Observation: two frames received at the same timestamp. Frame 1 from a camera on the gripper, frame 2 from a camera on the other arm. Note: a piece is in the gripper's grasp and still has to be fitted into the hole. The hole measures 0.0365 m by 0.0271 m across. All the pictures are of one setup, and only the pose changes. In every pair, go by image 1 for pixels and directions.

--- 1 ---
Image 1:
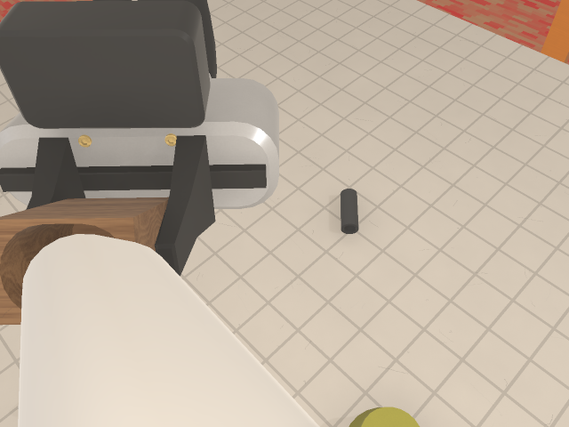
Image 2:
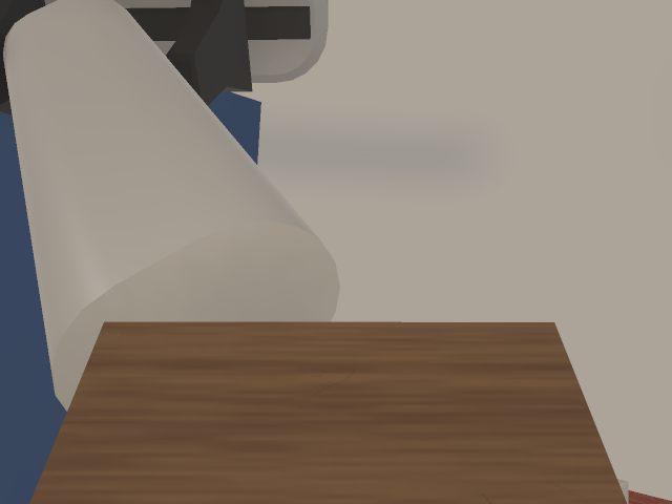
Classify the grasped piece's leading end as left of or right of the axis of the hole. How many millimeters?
Right, 14.7 mm

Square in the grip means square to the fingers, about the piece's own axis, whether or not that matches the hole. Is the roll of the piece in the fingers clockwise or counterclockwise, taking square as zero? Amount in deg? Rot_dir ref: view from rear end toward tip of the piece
Clockwise, 17 degrees

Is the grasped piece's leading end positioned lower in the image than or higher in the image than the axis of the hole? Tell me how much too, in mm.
Lower, 1.0 mm
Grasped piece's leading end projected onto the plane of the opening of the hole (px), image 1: [118, 275]
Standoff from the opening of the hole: 13.2 mm

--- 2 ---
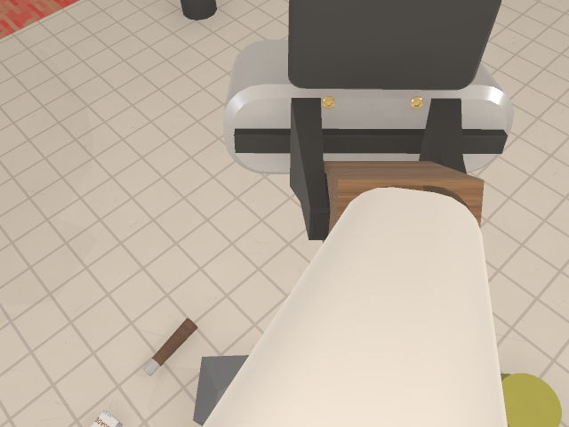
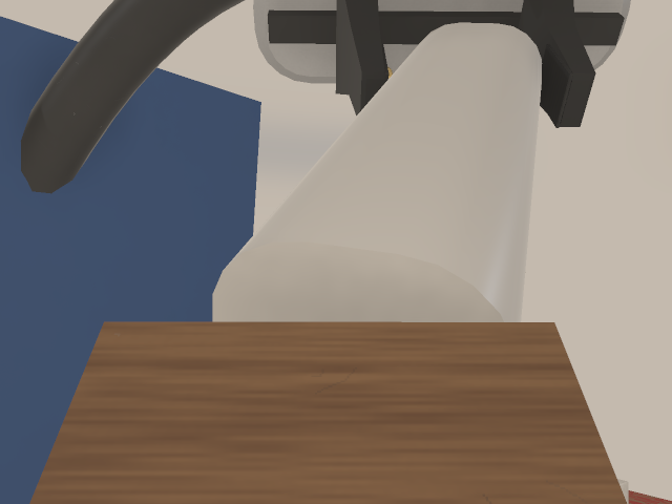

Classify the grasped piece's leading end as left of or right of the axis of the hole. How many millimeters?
Left, 2.7 mm

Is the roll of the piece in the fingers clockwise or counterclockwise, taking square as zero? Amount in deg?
Clockwise, 2 degrees

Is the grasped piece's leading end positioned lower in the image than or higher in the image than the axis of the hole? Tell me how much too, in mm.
Higher, 0.9 mm
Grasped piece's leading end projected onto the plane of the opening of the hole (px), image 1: [398, 230]
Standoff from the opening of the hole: 9.6 mm

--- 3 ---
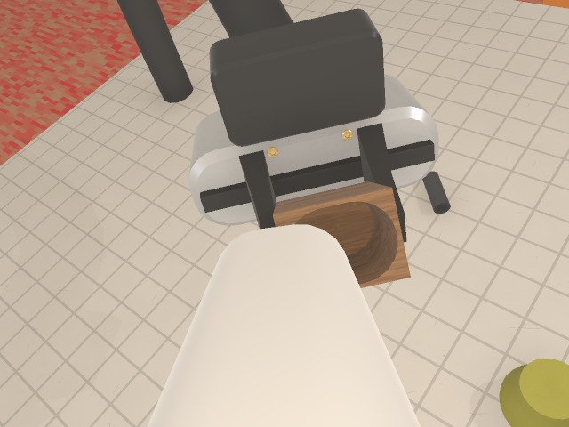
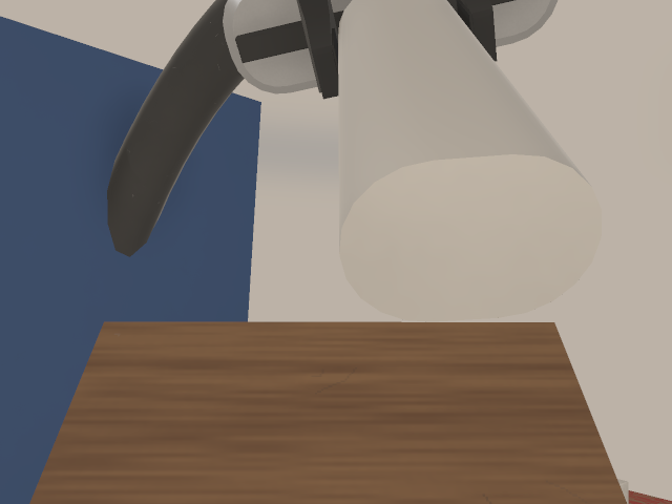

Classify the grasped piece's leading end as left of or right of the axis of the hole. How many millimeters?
Left, 19.0 mm

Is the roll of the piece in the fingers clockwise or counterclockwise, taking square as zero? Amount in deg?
Counterclockwise, 8 degrees

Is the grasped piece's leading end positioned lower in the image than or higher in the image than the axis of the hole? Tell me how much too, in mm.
Lower, 3.1 mm
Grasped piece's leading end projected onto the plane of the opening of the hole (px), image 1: [283, 255]
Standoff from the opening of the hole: 28.1 mm

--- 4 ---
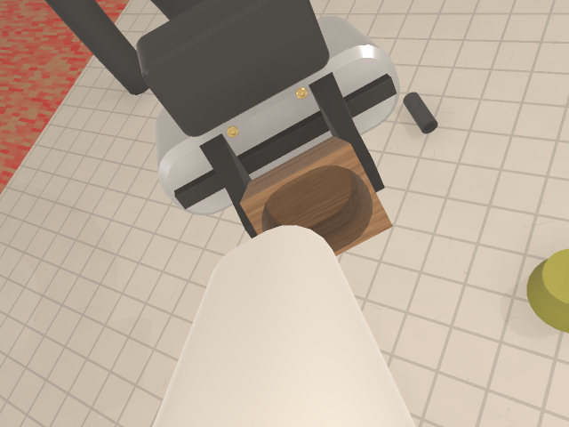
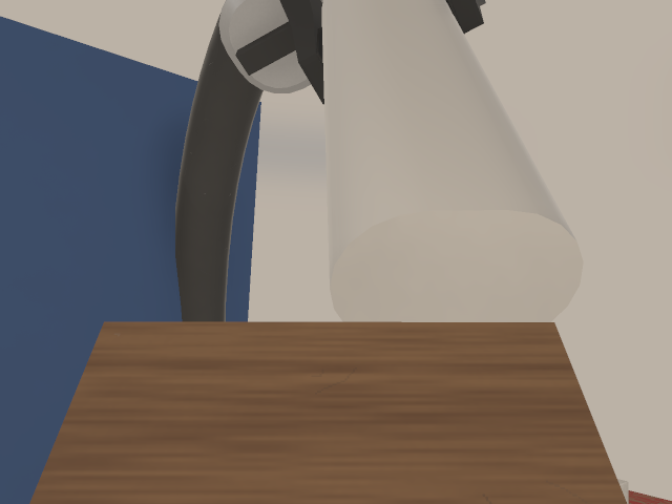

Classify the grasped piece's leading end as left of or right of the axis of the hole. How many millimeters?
Left, 13.4 mm

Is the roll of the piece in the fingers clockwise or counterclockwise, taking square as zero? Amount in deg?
Counterclockwise, 29 degrees

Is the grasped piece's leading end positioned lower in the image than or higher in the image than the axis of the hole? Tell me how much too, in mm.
Lower, 13.0 mm
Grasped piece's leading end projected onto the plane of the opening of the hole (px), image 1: [275, 254]
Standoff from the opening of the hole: 26.6 mm

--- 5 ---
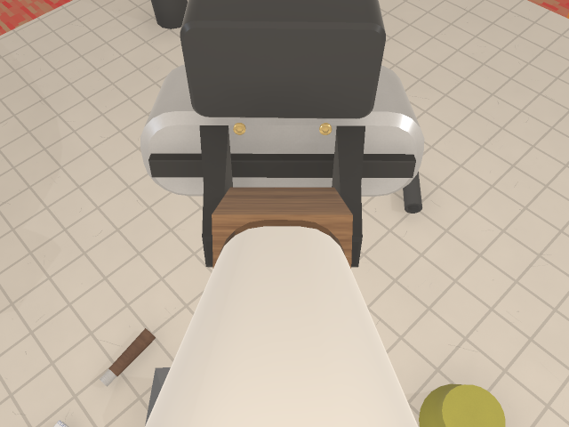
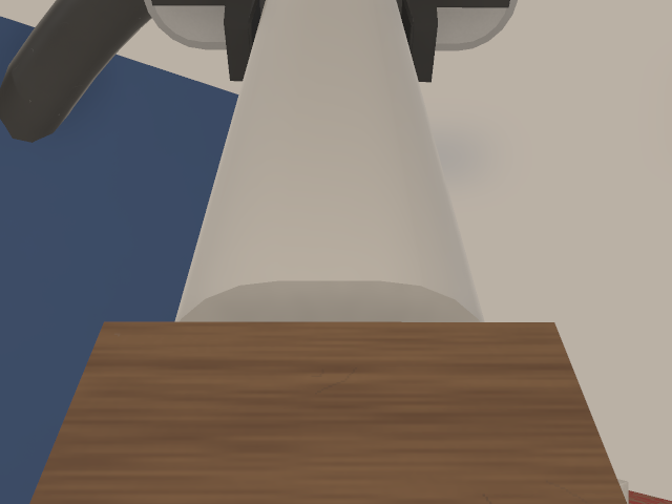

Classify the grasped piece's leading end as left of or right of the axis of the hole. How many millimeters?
0.0 mm

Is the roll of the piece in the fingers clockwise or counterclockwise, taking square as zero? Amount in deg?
0 degrees

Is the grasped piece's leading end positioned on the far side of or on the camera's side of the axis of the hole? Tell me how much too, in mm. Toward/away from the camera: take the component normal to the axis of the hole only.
0.0 mm
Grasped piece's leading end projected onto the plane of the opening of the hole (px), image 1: [282, 266]
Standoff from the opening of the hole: 7.2 mm
